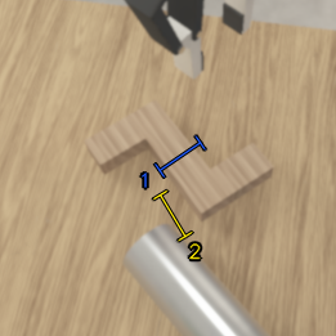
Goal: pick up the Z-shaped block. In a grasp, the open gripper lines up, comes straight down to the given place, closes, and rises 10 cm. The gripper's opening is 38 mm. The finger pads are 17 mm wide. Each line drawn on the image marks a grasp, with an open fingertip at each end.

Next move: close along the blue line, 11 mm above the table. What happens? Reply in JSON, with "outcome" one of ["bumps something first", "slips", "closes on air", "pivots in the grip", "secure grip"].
{"outcome": "secure grip"}
